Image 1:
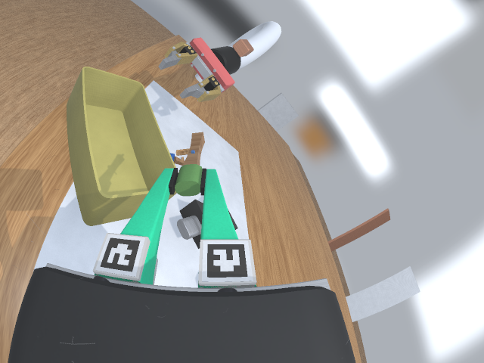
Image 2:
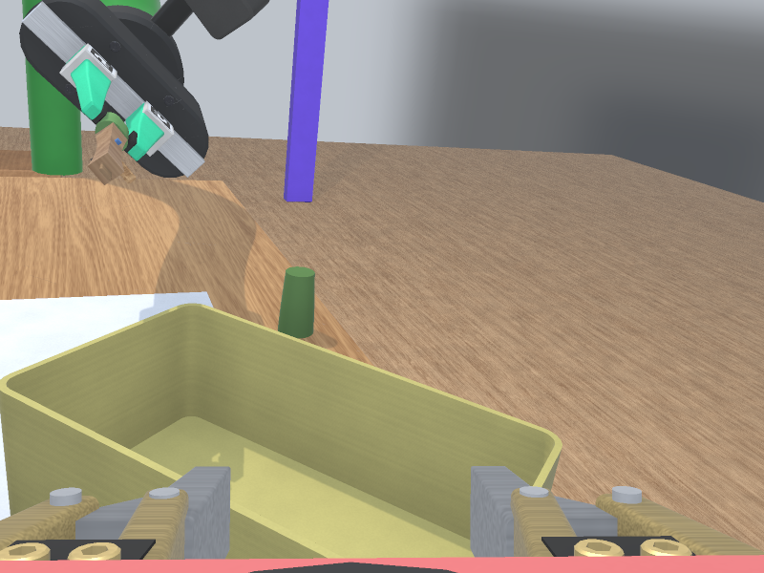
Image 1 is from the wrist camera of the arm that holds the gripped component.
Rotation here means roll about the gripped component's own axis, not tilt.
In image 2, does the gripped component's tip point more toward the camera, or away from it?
Toward

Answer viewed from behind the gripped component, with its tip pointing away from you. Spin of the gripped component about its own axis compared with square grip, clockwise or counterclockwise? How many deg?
Counterclockwise, 8°

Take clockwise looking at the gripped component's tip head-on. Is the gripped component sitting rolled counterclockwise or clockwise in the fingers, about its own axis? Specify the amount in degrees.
Clockwise, 8°
